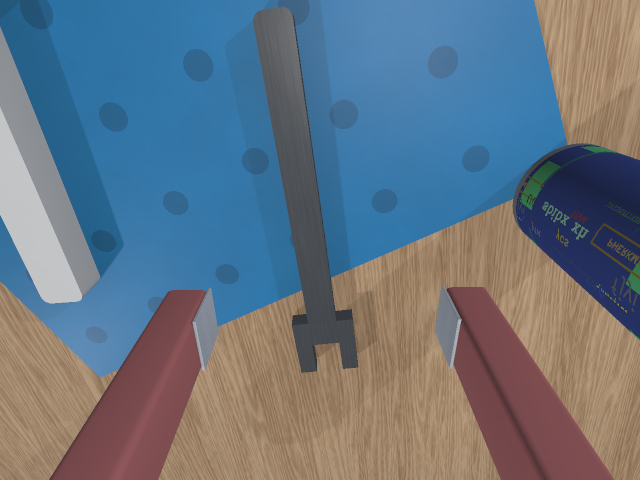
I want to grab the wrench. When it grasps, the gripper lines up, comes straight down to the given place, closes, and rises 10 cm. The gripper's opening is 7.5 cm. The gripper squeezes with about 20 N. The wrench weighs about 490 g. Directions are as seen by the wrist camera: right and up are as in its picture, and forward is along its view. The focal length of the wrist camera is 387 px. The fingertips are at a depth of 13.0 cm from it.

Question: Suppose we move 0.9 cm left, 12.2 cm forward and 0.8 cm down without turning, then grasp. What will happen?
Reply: The fingers miss it, and close on air.

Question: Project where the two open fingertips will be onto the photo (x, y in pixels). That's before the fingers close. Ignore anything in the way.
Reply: (252, 289) and (367, 287)
